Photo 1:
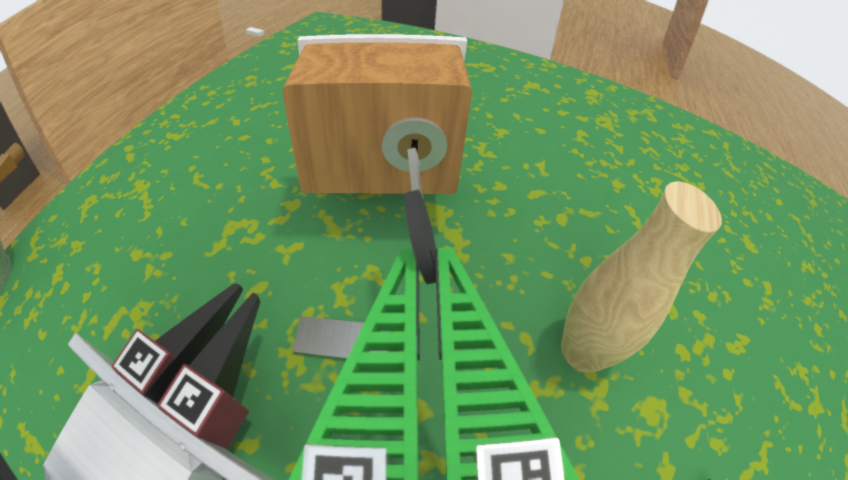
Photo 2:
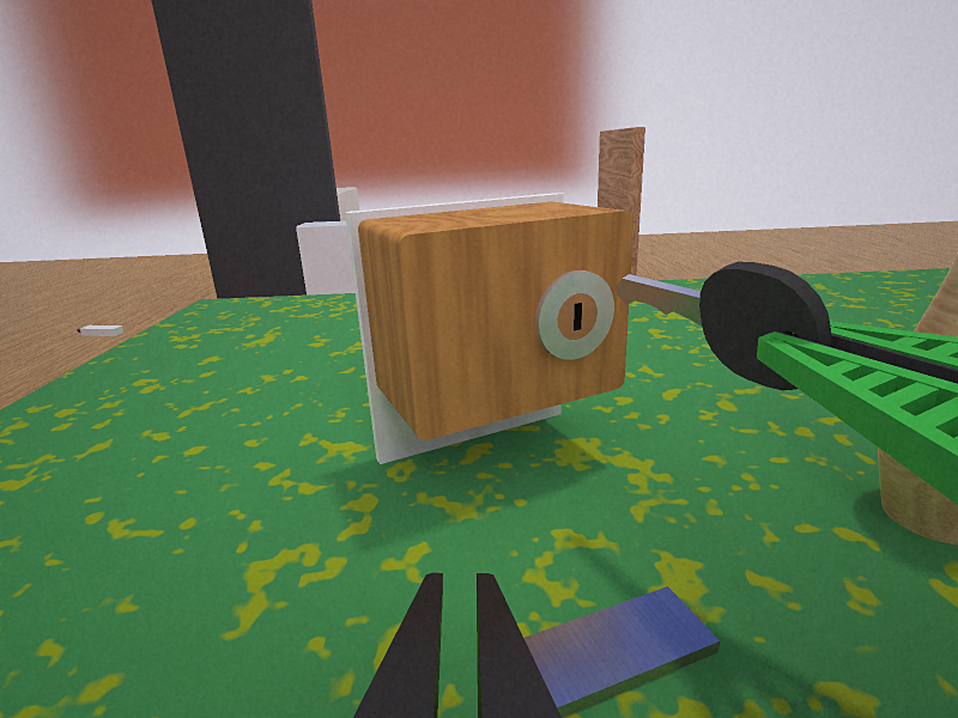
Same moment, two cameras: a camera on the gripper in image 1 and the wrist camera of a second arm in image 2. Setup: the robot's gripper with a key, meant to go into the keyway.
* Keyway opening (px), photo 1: (414, 147)
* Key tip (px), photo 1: (413, 152)
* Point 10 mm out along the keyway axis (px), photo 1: (414, 163)
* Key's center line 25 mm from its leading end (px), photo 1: (419, 203)
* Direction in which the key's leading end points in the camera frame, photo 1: [-0.09, -0.77, 0.64]
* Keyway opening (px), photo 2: (577, 316)
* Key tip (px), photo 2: (619, 288)
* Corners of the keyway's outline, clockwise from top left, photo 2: (574, 303), (582, 302), (581, 329), (573, 331)
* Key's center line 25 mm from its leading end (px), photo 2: (702, 310)
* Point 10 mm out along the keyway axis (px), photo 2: (599, 325)
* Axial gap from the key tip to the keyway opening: 0.0191 m
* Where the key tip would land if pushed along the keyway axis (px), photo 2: (574, 274)
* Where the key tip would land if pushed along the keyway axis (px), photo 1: (412, 121)
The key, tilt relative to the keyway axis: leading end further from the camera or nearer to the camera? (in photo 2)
Nearer
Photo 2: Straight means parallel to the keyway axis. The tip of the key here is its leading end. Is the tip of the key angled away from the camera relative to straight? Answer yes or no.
no
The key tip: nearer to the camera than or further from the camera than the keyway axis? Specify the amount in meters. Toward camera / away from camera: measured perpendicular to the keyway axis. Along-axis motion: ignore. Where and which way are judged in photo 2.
0.0063 m nearer
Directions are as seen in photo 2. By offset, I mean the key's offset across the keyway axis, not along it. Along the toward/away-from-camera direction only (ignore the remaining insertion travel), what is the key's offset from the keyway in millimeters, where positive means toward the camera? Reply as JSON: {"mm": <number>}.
{"mm": 6.3}
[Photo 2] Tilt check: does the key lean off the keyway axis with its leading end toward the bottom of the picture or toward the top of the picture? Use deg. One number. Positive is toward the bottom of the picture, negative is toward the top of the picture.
1
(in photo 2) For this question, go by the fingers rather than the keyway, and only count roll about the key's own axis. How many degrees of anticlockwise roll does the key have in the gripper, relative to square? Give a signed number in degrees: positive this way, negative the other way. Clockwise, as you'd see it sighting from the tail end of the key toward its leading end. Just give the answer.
12
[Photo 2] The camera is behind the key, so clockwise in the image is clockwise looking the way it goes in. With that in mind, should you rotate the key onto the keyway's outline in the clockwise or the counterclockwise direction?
Rotate it in the clockwise direction.
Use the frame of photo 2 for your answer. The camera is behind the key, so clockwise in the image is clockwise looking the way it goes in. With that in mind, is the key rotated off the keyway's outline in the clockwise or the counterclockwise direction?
It's rotated off in the counterclockwise direction.
